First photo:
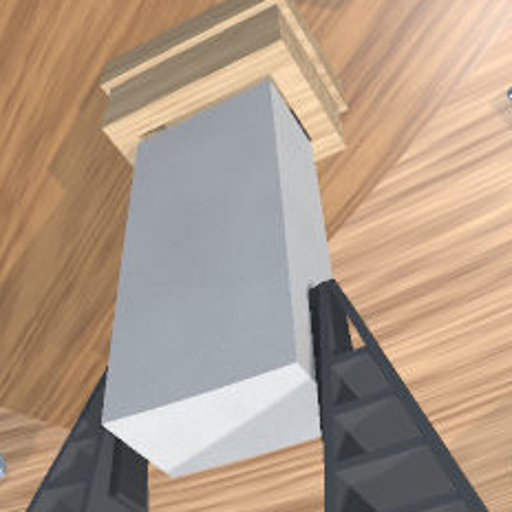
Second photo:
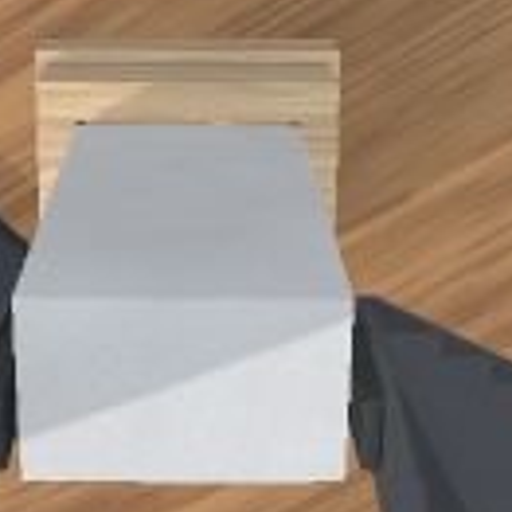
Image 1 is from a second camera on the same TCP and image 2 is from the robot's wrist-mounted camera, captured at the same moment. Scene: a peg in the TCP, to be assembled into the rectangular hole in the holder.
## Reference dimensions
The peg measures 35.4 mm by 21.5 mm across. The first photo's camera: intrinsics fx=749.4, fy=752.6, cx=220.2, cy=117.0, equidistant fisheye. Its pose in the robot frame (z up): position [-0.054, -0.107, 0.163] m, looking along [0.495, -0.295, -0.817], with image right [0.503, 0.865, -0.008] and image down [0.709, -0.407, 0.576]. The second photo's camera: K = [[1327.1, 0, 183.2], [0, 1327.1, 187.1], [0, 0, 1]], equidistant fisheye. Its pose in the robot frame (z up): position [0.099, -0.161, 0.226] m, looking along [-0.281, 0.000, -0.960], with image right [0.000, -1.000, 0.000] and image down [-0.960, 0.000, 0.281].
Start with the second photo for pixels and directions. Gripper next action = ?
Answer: It's lined up and straight, so push it straight in.

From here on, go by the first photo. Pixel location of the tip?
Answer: (225, 144)

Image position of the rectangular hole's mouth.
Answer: (225, 138)

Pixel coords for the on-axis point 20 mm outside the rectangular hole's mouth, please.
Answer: (224, 193)

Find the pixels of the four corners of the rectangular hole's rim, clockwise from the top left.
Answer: (137, 136), (269, 72), (312, 140), (185, 196)

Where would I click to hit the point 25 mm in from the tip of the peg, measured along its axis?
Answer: (225, 216)

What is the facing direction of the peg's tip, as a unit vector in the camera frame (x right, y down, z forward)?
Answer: [0.00, -0.57, 0.82]

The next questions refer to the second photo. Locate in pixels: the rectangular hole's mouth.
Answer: (187, 186)

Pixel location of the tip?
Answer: (187, 191)

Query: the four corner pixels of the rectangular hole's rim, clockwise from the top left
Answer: (76, 121), (299, 121), (296, 250), (79, 250)

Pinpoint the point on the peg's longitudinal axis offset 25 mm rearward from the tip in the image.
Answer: (186, 240)

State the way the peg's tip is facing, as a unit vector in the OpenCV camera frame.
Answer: [0.01, -0.28, 0.96]

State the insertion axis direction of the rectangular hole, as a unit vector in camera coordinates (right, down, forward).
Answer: [0.00, -0.28, 0.96]

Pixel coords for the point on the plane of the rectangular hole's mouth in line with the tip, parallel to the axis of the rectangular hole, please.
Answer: (187, 186)

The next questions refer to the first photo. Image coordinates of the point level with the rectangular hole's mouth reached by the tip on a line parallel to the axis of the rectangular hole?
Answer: (225, 138)
